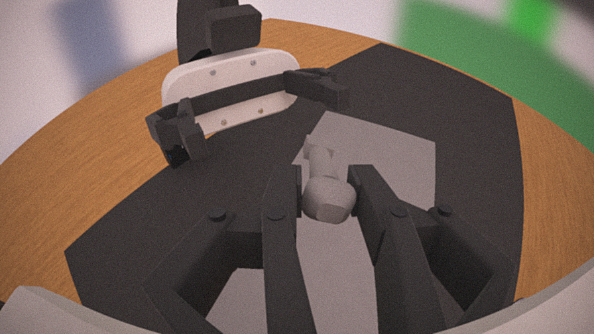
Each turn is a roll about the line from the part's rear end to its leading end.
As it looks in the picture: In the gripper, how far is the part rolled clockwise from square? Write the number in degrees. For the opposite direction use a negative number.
16
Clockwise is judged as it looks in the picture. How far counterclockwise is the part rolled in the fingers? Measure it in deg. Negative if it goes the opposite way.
-16
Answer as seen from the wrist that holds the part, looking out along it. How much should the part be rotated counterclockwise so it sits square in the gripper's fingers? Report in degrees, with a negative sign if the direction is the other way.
16
